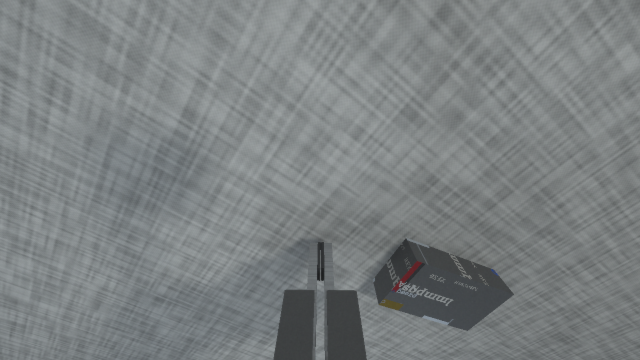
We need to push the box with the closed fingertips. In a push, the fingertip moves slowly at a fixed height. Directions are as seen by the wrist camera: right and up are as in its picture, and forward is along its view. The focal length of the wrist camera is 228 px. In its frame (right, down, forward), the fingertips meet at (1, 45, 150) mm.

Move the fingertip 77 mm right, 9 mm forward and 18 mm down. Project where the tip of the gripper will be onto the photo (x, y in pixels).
(432, 270)

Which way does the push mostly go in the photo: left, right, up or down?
right

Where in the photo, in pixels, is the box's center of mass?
(438, 286)

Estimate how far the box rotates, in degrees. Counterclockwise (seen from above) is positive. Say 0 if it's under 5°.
-14
